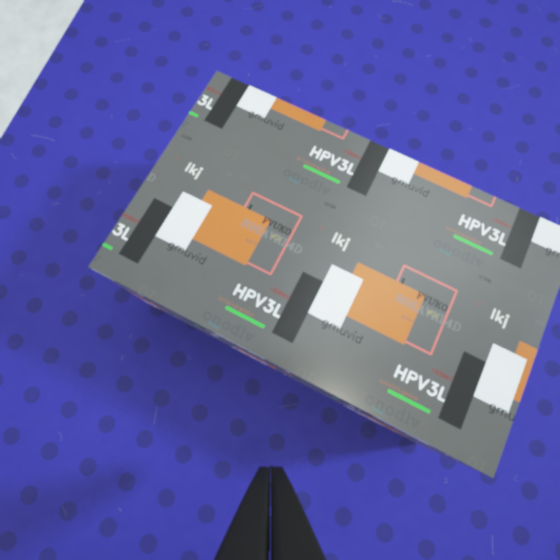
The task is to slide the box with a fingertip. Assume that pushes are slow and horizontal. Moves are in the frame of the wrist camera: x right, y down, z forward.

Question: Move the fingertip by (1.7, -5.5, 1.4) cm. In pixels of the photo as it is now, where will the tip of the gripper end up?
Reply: (312, 323)

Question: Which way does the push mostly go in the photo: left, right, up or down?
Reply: up

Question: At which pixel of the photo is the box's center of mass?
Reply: (326, 273)

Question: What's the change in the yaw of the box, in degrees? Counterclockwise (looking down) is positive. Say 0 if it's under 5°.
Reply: 0

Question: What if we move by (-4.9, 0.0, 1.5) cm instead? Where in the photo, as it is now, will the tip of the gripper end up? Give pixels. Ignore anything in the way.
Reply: (153, 457)

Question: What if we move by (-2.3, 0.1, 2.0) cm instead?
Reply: (218, 453)

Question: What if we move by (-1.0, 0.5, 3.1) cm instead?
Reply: (251, 452)

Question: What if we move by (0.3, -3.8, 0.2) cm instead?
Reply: (278, 372)

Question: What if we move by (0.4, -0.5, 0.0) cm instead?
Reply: (281, 460)

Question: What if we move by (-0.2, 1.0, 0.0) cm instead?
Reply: (264, 501)

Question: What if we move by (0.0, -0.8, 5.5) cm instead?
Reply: (273, 406)

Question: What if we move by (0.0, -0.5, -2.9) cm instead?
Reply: (268, 504)
